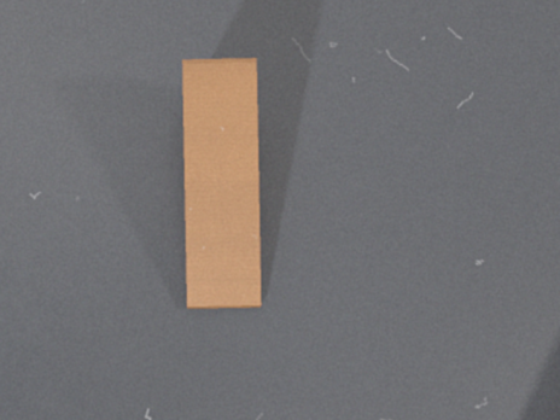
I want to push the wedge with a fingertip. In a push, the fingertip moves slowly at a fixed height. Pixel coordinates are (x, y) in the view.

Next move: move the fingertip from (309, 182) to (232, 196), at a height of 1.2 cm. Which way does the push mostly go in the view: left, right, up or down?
left

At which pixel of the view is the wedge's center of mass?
(220, 160)

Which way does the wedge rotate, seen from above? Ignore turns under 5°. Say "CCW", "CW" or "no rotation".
CW
